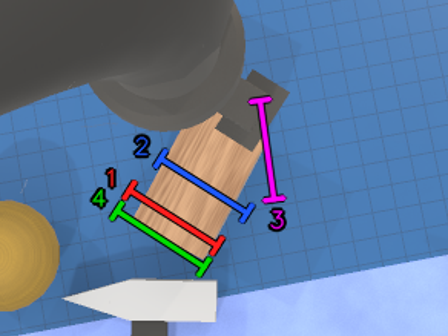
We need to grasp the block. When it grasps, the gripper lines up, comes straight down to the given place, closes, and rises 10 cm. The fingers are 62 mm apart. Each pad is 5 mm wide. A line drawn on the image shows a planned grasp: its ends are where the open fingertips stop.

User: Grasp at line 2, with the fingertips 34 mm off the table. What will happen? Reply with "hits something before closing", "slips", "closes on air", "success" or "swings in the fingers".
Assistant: success
